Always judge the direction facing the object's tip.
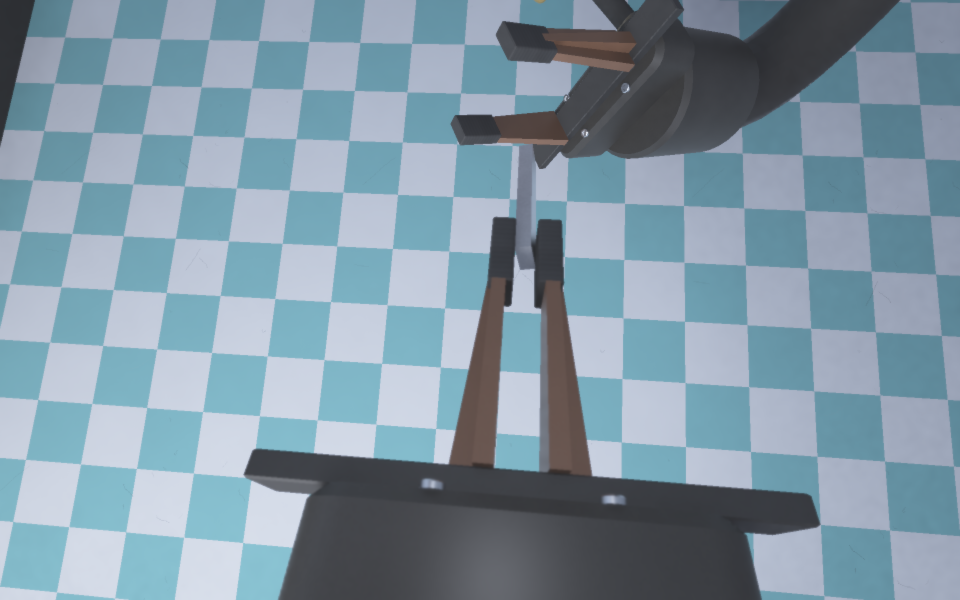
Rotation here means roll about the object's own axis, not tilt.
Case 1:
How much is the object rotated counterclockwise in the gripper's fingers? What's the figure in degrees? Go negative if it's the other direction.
-13
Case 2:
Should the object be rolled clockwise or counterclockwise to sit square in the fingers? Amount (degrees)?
13° counterclockwise
